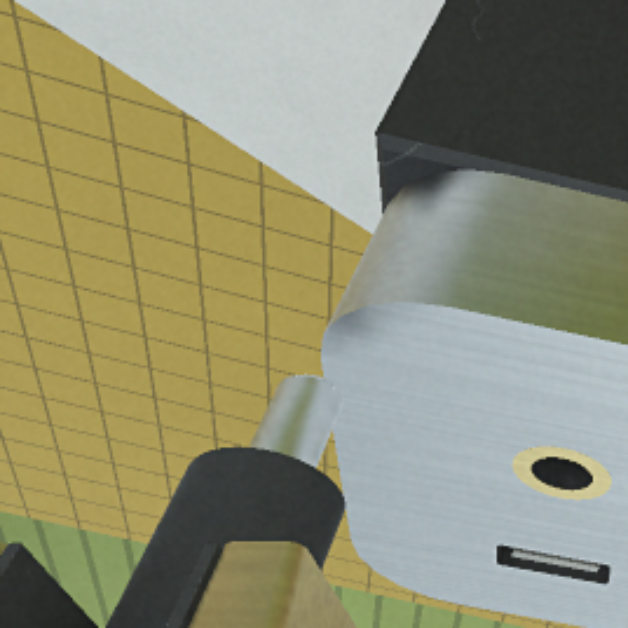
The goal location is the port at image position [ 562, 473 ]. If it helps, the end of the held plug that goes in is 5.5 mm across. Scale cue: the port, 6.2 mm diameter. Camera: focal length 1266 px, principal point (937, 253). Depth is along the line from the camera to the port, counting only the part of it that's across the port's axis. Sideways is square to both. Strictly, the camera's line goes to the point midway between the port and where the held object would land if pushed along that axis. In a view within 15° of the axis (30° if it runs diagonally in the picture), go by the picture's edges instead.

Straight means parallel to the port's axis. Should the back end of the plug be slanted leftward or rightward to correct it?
It should be slanted leftward.
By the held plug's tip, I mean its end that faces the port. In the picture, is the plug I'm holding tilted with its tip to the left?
Yes
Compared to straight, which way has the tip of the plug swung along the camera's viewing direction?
Away from the camera
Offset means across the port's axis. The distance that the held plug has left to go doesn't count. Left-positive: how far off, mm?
24 mm
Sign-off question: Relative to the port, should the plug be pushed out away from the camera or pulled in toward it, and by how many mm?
Out away from the camera, 8 mm
